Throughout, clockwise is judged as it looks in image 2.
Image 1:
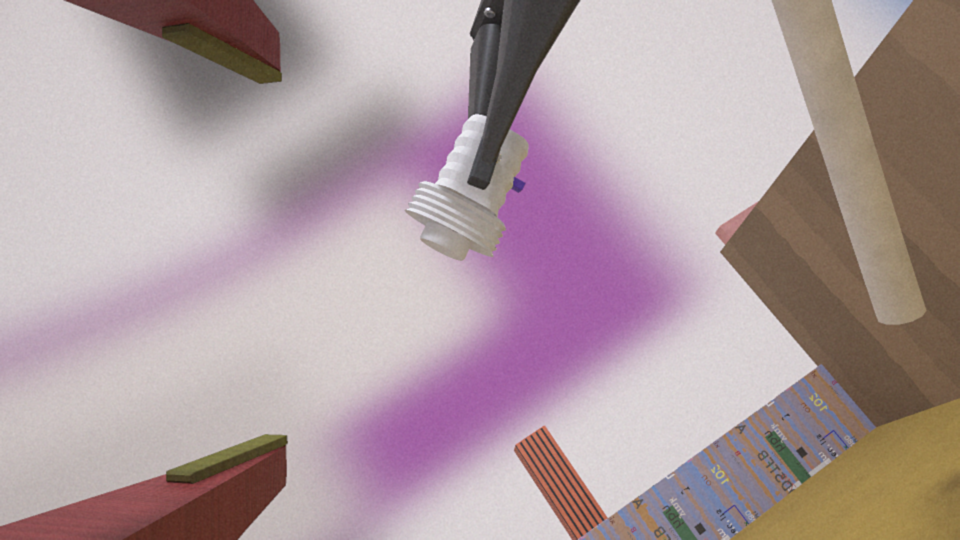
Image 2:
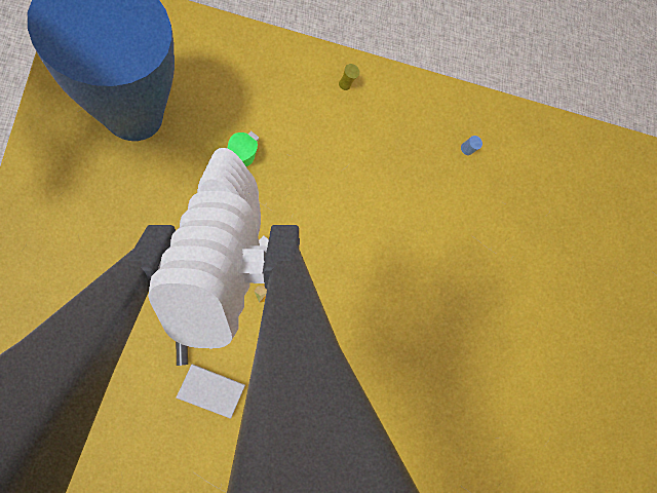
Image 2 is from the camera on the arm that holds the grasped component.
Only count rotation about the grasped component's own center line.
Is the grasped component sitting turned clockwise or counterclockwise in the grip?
counterclockwise
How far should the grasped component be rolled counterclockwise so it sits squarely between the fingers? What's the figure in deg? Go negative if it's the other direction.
-3
